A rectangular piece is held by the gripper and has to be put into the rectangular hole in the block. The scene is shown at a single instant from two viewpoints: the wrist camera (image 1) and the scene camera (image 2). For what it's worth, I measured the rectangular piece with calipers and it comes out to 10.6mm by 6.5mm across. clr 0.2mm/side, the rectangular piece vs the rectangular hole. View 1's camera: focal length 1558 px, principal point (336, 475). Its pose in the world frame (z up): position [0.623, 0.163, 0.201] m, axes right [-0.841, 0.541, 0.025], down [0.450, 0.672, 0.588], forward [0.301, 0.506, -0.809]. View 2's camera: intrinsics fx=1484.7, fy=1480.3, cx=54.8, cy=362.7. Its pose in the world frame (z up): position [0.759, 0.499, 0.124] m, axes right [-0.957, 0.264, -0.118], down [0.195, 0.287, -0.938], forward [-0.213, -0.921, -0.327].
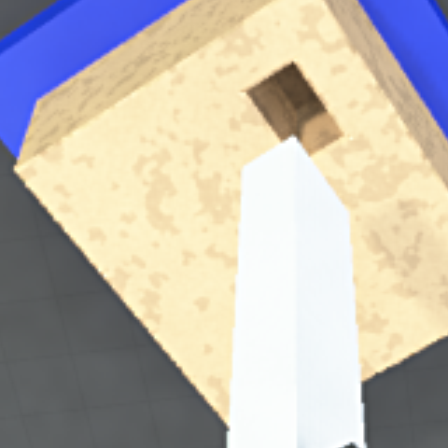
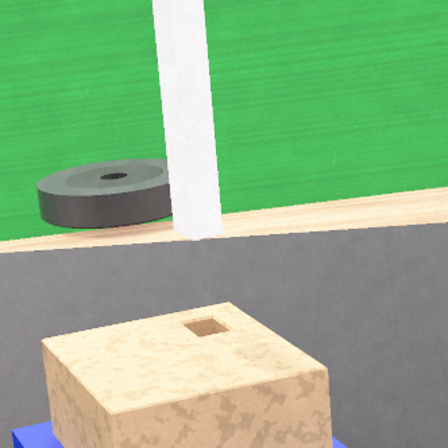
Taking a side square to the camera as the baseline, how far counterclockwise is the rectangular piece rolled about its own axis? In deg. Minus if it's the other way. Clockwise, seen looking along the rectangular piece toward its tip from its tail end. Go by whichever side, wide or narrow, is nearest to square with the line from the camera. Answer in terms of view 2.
19
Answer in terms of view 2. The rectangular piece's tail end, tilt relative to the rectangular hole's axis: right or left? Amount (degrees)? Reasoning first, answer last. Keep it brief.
Tip at (198, 233)
30 mm back along its center line: (184, 83)
If it were straight, that would be at (184, 83)
The difference has a component of 0.0 px left
At about 5.19 px/mm, that's 0.0 / 5.19 = 0.0 mm
Its tail end leans asin(0.0 / 30) = 0° that way
=> 0°
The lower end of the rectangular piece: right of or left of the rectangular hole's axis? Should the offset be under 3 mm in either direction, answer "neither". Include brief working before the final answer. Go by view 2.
Tip at (198, 233), rectangular hole at (206, 325)
Gap along the axis ≈ 19.7 mm
Pushed straight in, it lands at (206, 325)
Its miss has a component of 0.0 px left
Scale that way ≈ 4.91 px/mm
Offset = 0.0 / 4.91 = 0.0 mm
=> neither
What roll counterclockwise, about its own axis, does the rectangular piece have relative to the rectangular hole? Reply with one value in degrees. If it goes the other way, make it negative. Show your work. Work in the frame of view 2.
Across its tip, its midline runs from (183, 235) to (213, 230)
Matched to the rectangular hole, that would run from (183, 235) to (213, 230)
So it's rolled about 0°
=> 0
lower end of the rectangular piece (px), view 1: (296, 189)
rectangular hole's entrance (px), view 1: (295, 115)
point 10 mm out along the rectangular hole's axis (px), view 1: (295, 151)
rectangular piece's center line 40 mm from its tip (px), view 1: (298, 392)
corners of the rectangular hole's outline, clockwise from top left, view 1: (245, 93), (293, 62), (344, 137), (297, 166)
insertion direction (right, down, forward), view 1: [-0.03, -0.59, 0.81]
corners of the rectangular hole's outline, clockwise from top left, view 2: (181, 321), (212, 315), (232, 329), (200, 336)
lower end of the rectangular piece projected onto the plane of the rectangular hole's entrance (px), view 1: (295, 115)
